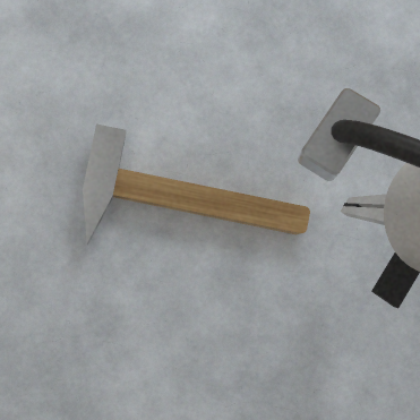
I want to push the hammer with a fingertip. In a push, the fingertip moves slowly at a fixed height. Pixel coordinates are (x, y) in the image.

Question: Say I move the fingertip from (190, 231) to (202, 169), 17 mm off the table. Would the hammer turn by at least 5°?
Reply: Yes.
